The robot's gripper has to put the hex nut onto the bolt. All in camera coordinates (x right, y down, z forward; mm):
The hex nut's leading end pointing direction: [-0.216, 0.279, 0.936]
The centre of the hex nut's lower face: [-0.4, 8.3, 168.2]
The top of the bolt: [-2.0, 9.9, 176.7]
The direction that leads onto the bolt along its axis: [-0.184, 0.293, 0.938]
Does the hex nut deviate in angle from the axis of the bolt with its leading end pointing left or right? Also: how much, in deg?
2° left
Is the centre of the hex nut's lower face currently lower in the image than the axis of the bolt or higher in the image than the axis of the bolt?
Lower
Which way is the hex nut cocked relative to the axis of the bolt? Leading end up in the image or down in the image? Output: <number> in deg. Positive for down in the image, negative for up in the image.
-1
